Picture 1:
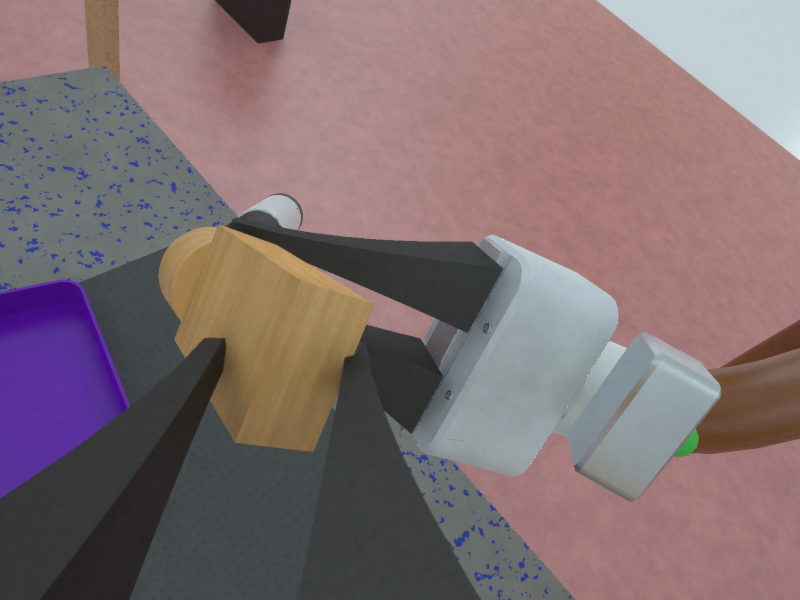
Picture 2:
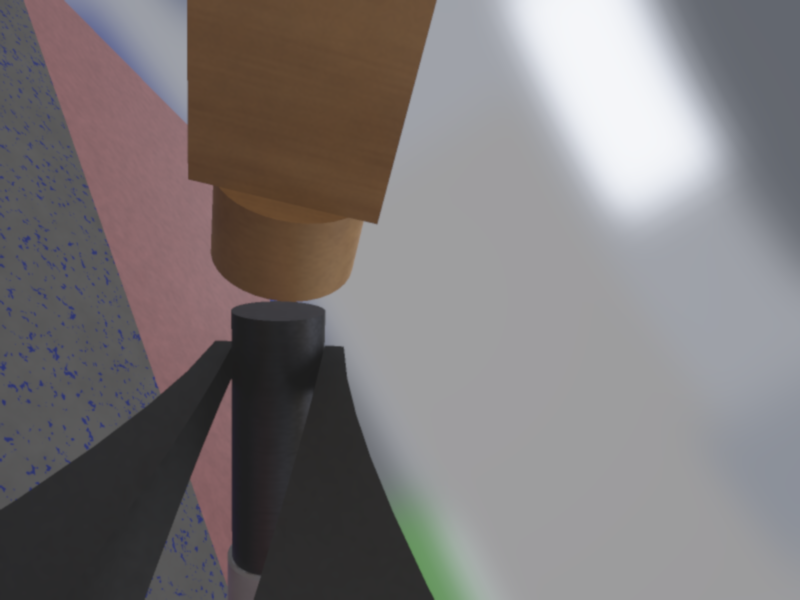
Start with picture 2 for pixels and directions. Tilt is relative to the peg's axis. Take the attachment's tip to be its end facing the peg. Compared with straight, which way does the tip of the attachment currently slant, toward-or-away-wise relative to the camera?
Away from the camera
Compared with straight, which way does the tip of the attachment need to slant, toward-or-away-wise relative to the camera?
Toward the camera
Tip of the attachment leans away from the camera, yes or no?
Yes
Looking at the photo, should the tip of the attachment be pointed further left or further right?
It should be pointed further right.
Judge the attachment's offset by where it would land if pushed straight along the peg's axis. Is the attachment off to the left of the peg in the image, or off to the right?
It's off to the right.
